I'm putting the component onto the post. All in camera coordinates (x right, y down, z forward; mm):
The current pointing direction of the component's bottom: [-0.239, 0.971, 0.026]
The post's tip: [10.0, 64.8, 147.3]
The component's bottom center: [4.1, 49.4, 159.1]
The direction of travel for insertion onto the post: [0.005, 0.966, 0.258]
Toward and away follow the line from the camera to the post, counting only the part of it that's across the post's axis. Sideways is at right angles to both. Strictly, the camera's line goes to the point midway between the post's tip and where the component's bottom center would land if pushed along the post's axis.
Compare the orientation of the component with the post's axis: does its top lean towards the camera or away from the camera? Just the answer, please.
away
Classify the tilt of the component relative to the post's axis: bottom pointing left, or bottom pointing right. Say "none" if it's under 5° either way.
left
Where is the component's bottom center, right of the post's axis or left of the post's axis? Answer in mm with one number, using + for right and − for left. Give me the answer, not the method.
-6.6
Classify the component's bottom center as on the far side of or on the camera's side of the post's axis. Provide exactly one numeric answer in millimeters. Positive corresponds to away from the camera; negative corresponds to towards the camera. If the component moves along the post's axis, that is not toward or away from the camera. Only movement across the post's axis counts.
15.1
